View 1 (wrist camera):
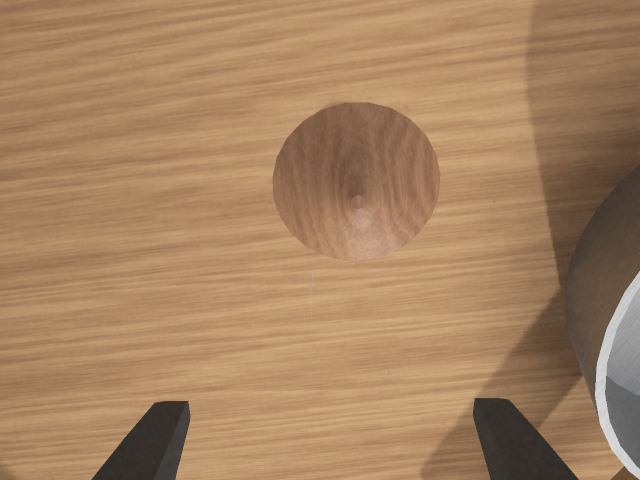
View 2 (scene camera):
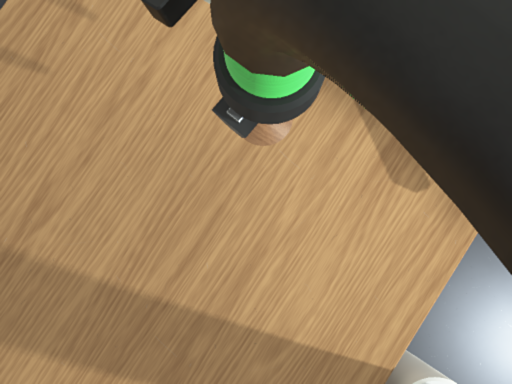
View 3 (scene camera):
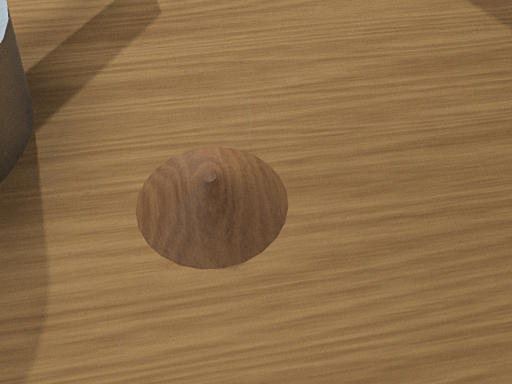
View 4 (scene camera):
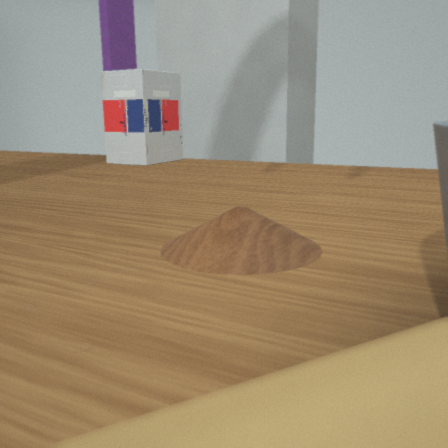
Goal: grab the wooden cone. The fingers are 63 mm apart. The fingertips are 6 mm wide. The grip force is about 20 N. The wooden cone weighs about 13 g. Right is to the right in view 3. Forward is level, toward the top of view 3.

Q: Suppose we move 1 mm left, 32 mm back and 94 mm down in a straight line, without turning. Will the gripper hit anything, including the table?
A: No.
